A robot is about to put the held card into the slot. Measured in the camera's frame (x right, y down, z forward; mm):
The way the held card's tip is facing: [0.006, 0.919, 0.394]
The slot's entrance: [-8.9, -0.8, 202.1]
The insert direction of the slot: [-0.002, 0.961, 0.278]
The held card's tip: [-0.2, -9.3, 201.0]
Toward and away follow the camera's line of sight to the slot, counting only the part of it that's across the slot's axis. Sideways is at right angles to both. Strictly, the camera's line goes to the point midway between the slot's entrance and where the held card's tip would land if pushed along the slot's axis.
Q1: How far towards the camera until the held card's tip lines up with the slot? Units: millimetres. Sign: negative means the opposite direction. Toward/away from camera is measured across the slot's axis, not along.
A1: +1.1

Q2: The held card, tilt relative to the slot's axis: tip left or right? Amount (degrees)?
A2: right, 1°

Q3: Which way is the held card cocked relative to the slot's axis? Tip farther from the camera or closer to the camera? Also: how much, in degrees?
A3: farther, 7°

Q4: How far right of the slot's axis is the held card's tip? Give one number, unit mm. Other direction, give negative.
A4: +8.7
